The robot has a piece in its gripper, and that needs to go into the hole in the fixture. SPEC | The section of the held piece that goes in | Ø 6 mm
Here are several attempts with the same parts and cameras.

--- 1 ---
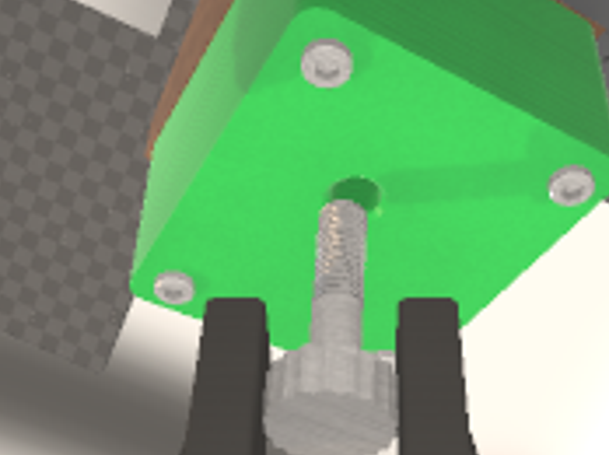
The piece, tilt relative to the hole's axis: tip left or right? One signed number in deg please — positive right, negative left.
2

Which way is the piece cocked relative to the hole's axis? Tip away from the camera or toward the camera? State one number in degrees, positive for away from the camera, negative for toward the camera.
-1

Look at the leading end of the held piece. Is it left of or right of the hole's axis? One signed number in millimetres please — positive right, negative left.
-2

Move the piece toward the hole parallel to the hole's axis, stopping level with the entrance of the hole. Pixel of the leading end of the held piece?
[343, 191]

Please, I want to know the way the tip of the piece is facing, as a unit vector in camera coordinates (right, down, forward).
[0.04, -0.83, 0.56]

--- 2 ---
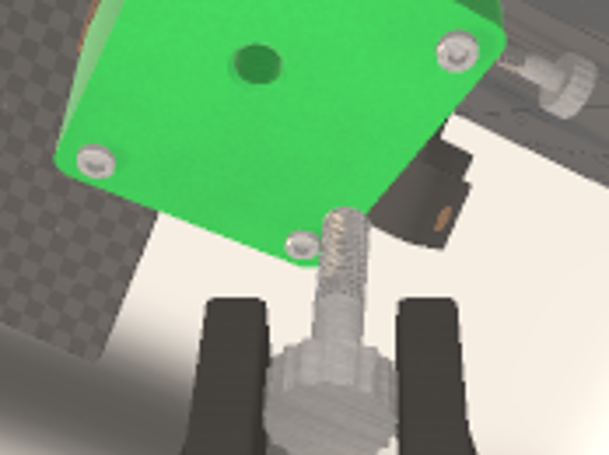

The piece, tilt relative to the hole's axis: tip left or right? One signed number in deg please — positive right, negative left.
3

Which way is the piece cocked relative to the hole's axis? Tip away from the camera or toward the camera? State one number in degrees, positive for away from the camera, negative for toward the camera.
3

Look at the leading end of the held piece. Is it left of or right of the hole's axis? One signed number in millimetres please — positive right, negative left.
12

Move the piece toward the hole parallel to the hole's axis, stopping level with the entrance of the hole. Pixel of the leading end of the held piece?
[348, 91]

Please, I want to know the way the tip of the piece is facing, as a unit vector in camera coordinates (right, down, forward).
[0.05, -0.79, 0.62]

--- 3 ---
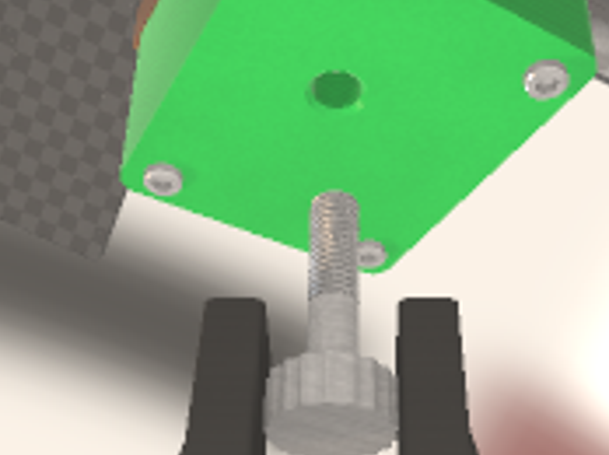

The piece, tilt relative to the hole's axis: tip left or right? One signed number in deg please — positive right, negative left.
0

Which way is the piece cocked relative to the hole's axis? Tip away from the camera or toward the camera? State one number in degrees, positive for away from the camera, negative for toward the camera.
0

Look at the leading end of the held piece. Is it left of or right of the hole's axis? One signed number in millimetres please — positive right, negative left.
0

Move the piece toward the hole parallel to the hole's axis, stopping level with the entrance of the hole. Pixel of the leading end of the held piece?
[336, 93]

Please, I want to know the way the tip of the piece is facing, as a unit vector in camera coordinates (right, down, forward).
[0.00, -0.88, 0.48]

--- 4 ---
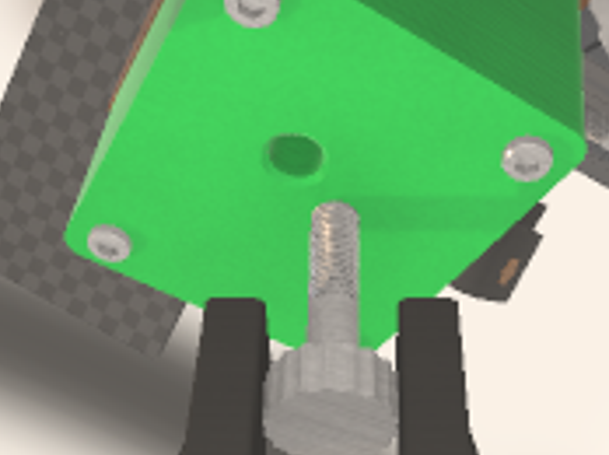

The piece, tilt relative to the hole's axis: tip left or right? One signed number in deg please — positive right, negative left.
-6

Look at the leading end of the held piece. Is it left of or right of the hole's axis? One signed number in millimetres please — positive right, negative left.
6

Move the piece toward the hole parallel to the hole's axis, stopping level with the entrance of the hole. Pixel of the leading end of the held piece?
[335, 213]

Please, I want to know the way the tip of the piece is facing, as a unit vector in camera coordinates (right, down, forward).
[0.00, -0.82, 0.57]

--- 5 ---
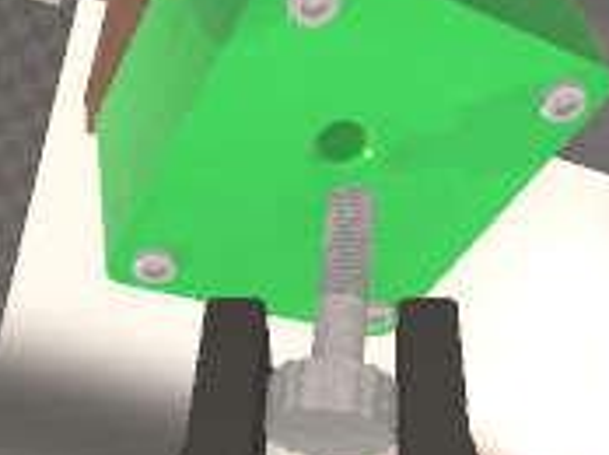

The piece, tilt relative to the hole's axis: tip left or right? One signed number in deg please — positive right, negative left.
16

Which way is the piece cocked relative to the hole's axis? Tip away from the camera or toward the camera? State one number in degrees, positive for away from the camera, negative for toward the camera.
-5

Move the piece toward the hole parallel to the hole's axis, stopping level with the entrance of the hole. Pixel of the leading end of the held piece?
[345, 168]

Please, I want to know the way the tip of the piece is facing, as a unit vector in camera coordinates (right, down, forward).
[0.08, -0.90, 0.42]

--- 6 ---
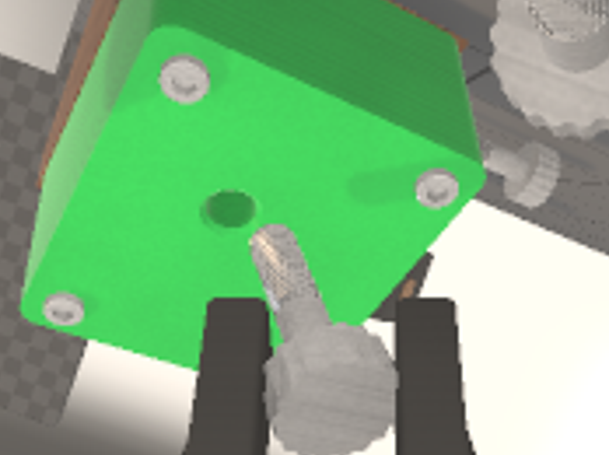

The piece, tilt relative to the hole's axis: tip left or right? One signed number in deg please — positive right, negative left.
-12

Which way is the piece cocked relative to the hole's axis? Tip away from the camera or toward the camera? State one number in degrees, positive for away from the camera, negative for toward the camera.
9

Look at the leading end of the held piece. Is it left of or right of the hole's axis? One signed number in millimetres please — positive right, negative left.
5

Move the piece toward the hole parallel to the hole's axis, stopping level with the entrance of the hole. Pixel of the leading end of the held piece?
[271, 202]

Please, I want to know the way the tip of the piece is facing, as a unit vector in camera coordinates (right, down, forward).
[-0.29, -0.67, 0.68]

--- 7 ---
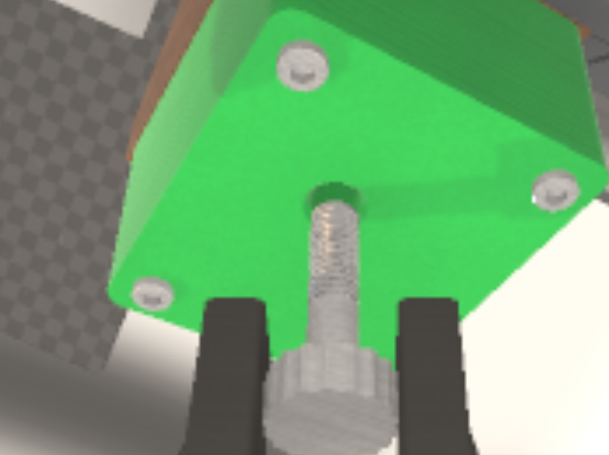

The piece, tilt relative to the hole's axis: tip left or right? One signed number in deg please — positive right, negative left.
0

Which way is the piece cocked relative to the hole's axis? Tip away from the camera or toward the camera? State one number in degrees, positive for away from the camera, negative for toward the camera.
0

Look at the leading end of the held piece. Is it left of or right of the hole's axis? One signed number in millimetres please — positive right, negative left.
0

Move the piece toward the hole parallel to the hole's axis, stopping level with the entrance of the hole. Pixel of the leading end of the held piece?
[335, 206]

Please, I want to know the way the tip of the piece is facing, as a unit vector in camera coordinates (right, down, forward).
[0.00, -0.82, 0.57]

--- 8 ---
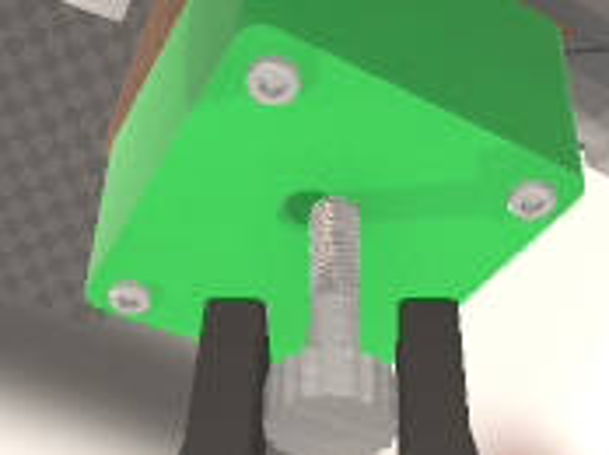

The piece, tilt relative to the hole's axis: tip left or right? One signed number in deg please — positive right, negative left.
0

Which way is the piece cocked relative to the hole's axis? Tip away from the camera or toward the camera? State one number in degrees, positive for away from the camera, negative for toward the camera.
0

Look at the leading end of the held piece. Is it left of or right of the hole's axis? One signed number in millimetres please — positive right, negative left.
3

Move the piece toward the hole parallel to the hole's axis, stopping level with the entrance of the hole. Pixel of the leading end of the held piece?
[335, 209]

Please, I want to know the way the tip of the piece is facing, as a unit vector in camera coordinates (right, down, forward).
[0.00, -0.85, 0.53]
